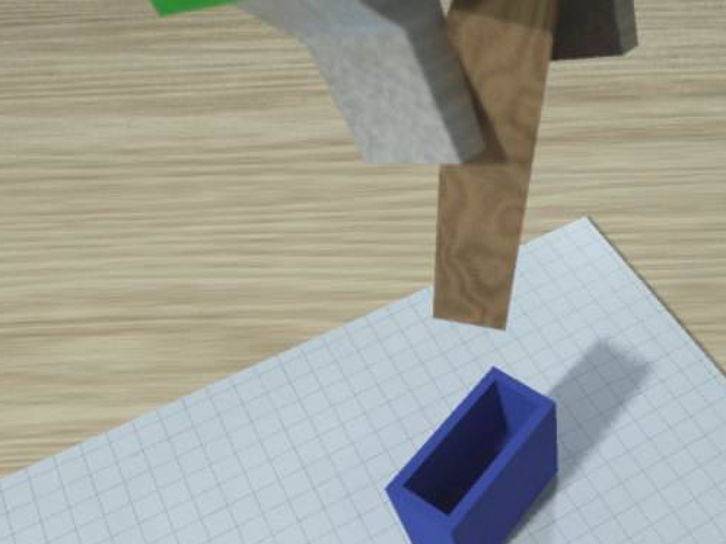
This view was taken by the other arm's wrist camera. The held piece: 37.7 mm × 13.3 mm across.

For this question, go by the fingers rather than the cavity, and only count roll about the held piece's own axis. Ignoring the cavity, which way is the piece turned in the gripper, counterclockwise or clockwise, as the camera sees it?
It's turned counterclockwise in the gripper.
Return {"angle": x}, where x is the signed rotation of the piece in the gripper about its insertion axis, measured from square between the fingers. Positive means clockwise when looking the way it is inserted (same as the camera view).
{"angle": -29.3}
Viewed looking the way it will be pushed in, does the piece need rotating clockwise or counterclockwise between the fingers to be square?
clockwise
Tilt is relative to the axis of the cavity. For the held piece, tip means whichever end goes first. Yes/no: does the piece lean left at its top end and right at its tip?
no
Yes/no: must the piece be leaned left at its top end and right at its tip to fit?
yes
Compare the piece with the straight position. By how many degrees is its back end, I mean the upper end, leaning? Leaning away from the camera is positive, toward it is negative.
+3.4°
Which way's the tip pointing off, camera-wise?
Toward the camera.
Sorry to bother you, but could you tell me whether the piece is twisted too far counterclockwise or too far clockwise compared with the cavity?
Counterclockwise
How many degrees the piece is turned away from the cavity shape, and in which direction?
29.7° counterclockwise
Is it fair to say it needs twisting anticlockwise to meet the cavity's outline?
No
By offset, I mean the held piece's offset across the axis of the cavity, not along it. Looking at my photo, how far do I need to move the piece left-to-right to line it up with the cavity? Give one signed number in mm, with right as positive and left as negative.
-9.8 mm
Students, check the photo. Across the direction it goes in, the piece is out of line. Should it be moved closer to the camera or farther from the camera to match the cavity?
Closer
